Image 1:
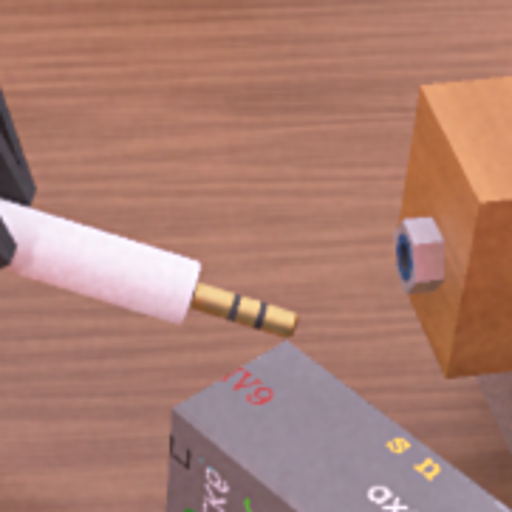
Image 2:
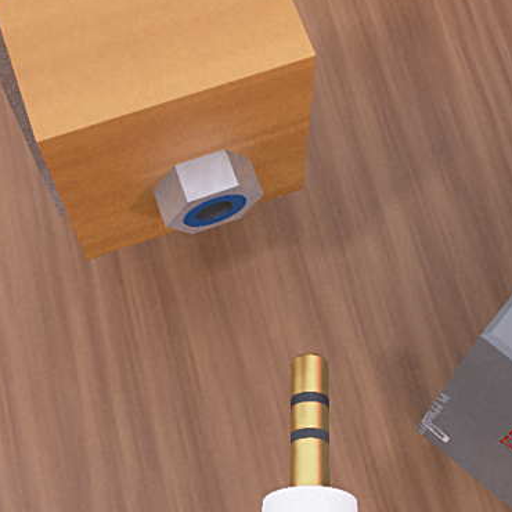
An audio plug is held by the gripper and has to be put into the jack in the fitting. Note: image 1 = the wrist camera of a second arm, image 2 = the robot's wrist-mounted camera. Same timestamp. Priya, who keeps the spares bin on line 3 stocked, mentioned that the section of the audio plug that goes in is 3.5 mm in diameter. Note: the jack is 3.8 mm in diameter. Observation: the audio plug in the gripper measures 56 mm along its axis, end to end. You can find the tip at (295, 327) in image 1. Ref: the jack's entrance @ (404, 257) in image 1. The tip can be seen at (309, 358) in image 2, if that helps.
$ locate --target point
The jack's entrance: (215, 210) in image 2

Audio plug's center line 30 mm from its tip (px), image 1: (68, 255)
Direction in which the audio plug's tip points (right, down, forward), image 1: [0.95, 0.30, 0.06]
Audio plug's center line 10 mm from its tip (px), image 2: (309, 459)
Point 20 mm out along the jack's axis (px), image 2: (289, 411)
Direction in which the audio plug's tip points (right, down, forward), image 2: [0.00, -0.81, 0.59]
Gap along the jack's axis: 15.0 mm
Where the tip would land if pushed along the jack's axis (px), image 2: (256, 219)
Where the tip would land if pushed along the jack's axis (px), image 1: (408, 313)
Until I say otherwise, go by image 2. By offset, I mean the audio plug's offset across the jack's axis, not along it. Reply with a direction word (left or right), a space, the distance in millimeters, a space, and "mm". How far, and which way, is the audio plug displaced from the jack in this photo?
right 3.4 mm
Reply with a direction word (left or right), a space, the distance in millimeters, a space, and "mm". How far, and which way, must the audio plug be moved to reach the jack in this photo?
left 3.4 mm
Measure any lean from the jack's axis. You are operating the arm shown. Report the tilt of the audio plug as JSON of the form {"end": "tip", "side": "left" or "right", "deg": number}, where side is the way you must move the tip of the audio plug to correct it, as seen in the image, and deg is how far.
{"end": "tip", "side": "left", "deg": 19}
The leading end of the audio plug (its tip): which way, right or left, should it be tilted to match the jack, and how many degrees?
Left, 19°
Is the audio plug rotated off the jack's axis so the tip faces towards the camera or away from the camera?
Away
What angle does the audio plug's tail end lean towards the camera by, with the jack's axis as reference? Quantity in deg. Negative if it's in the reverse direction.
16
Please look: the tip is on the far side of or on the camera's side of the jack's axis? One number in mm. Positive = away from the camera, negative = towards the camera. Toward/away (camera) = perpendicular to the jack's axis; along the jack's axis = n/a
6.4
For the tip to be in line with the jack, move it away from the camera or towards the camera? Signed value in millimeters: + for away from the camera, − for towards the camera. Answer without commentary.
-6.4
